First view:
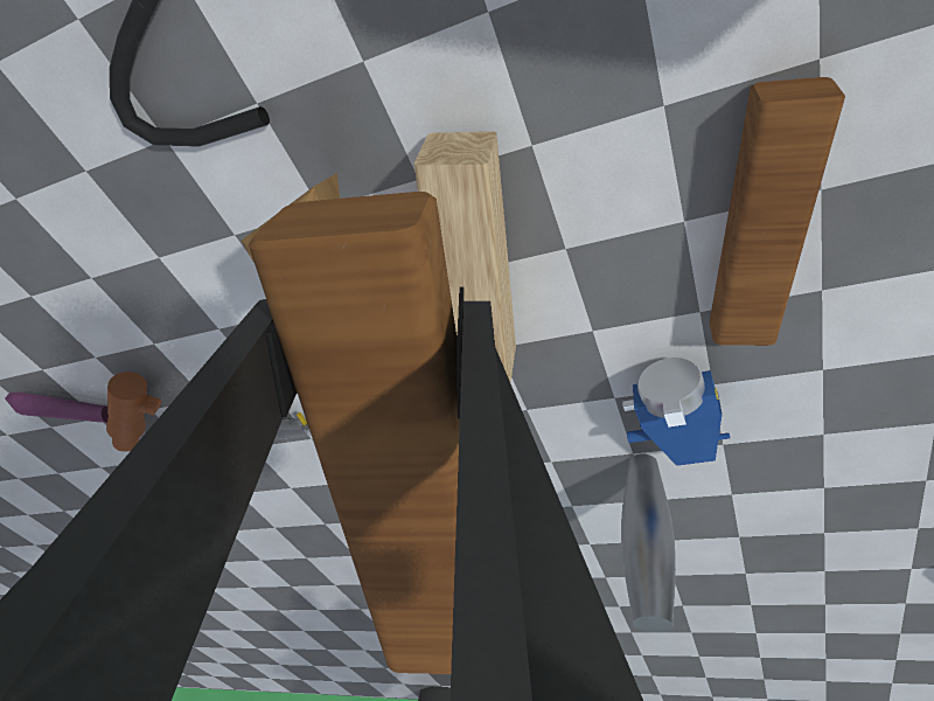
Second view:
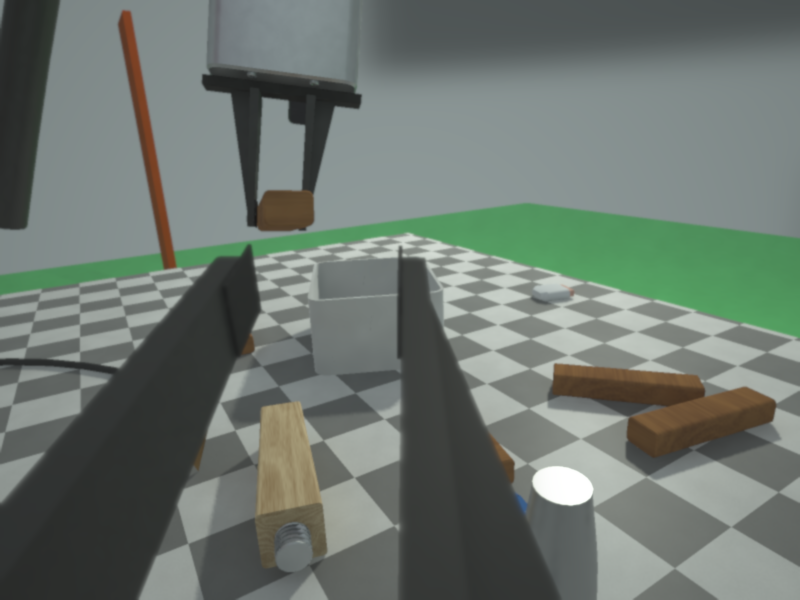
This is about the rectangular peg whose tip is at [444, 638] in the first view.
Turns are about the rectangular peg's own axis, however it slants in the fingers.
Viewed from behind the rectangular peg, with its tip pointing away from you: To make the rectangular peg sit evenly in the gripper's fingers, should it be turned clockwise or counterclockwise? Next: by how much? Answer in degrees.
Counterclockwise, 5°

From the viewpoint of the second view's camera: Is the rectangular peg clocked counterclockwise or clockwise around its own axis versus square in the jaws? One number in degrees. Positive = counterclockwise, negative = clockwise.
5

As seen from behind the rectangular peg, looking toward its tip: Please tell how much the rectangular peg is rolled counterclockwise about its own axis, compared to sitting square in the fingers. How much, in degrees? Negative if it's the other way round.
-5

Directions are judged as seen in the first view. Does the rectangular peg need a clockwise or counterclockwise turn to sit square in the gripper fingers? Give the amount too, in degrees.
Counterclockwise, 5°
